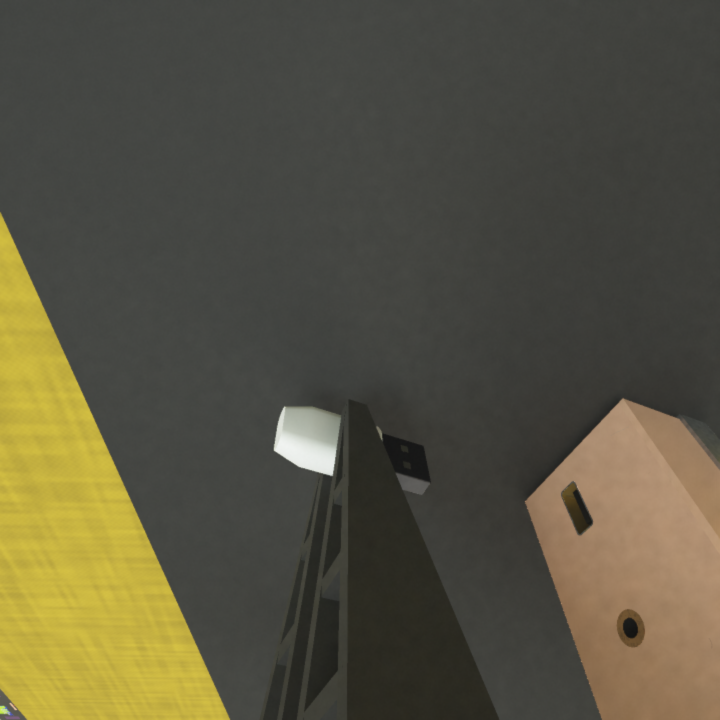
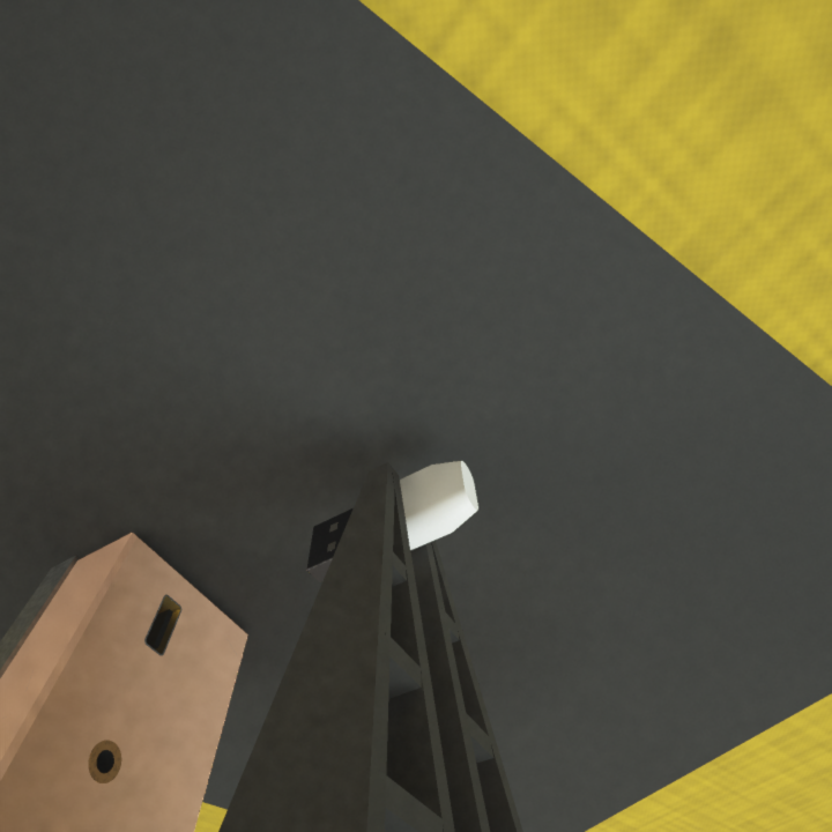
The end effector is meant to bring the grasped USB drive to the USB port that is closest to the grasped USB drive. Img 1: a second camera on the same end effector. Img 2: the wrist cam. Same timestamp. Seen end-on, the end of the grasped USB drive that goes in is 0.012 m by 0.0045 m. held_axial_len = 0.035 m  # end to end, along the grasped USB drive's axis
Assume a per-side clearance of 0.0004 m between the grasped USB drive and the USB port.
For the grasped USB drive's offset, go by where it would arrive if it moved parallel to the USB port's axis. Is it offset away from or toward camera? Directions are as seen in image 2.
Toward
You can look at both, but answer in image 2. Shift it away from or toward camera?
Away
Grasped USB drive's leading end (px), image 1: (423, 469)
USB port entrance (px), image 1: (576, 507)
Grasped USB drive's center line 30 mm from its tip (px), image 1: (302, 434)
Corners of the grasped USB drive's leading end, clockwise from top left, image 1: (424, 445), (431, 483), (422, 495), (415, 457)
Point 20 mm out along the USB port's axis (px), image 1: (509, 487)
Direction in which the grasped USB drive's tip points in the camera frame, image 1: [0.92, 0.31, 0.23]
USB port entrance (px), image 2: (163, 624)
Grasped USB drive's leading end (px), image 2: (315, 553)
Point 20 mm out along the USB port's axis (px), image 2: (232, 593)
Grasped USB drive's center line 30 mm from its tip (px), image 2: (445, 495)
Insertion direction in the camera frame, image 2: [-0.86, 0.43, 0.27]
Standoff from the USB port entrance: 43 mm
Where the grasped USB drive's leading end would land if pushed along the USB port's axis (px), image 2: (158, 625)
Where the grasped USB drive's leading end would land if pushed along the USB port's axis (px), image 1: (574, 514)
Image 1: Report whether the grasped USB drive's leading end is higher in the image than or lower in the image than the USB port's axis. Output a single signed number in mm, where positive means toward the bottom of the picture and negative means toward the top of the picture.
2
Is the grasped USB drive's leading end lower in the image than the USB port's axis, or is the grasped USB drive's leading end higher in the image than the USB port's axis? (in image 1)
Lower
